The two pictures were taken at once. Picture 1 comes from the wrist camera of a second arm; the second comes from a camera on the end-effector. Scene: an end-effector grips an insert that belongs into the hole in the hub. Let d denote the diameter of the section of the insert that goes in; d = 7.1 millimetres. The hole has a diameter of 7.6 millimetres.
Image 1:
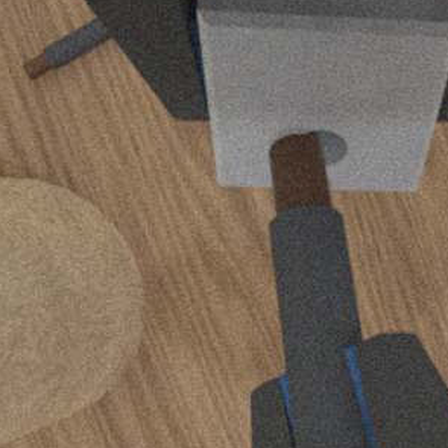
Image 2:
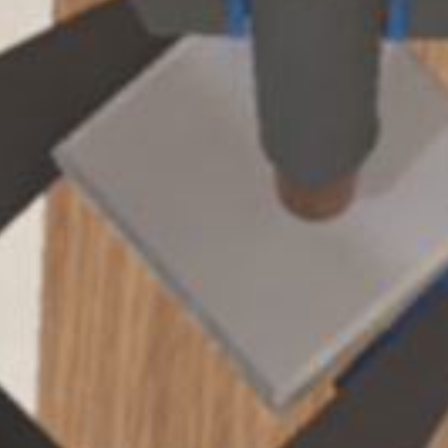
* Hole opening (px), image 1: (321, 148)
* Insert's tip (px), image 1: (295, 149)
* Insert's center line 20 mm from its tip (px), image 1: (315, 289)
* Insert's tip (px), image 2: (316, 185)
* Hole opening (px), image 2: (338, 126)
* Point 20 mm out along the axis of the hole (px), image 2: (342, 59)
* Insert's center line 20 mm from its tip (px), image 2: (316, 78)
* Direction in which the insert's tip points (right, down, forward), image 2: [-0.03, 0.21, 0.98]
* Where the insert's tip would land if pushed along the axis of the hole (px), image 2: (316, 199)
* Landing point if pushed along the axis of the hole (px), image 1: (296, 117)
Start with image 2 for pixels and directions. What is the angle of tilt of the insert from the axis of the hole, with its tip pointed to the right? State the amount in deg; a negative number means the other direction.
0
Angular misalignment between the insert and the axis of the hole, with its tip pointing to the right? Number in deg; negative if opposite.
0
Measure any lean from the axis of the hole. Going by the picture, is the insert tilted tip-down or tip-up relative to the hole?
tip-down
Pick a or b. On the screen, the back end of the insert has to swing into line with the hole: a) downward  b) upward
a
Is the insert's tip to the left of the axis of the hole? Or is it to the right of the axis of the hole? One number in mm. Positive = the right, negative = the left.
-2
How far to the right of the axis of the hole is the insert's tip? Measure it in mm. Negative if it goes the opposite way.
-2
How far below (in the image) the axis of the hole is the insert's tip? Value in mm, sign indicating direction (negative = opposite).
7
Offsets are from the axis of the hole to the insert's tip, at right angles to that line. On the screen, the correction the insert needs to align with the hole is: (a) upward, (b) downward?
(a) upward
